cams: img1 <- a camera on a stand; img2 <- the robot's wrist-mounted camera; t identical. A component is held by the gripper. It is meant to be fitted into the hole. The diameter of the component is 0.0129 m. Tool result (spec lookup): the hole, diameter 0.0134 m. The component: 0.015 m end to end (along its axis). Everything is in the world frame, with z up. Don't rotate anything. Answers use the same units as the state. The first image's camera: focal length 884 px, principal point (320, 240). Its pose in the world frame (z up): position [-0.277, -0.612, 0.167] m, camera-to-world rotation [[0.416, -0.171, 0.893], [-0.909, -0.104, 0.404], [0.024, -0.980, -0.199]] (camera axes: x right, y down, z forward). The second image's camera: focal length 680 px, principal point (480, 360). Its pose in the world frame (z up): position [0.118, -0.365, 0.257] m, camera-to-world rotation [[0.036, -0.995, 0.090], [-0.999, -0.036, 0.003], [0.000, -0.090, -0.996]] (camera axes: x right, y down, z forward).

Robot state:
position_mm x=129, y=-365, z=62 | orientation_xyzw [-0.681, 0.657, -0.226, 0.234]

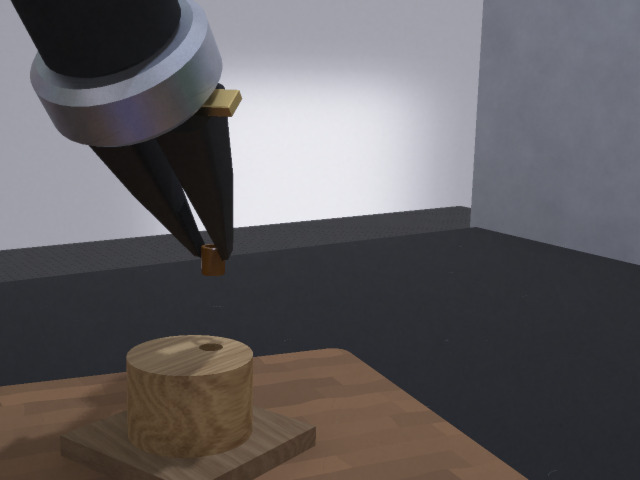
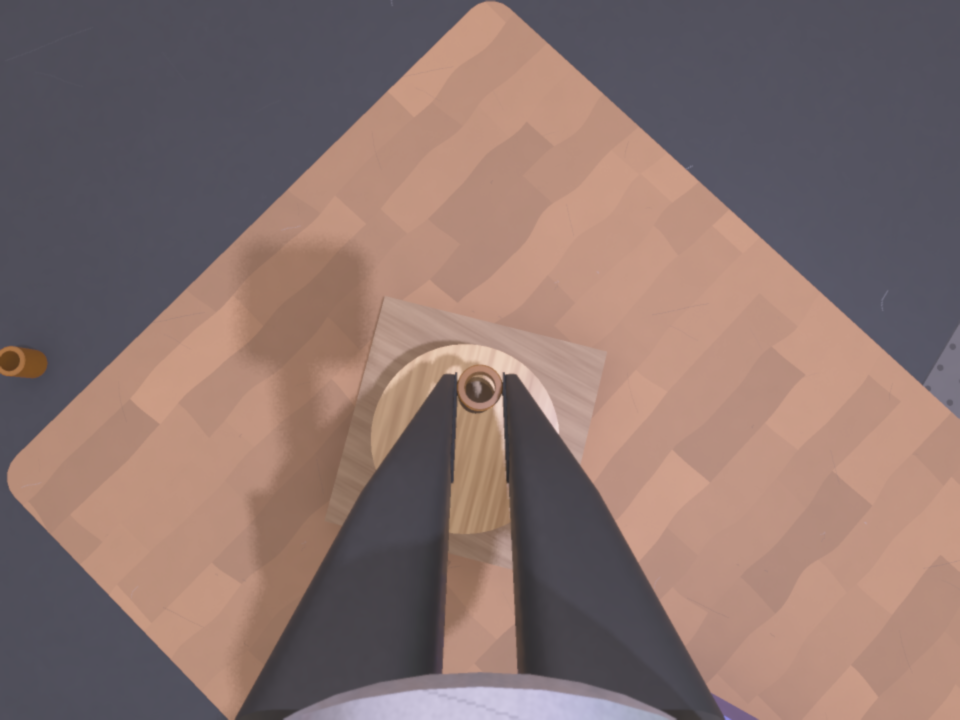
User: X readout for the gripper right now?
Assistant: 129
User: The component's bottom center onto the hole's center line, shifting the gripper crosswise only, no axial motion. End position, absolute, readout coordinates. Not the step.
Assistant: x=129, y=-364, z=62
